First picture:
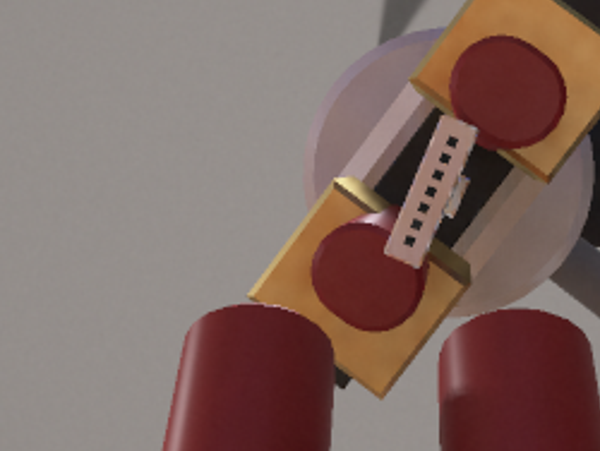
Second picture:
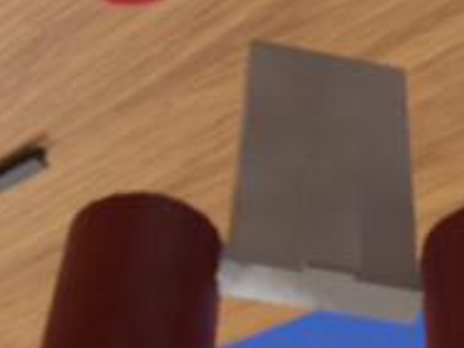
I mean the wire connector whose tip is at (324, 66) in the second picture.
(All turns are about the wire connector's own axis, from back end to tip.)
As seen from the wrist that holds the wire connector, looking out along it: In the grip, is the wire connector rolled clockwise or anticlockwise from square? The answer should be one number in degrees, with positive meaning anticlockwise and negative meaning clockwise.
-14
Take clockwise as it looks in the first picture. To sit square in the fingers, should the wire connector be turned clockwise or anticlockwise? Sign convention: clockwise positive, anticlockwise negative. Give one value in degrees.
14
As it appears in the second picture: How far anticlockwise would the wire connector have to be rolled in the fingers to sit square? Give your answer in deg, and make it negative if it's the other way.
14
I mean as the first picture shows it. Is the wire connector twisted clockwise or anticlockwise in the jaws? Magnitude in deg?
anticlockwise, 14°
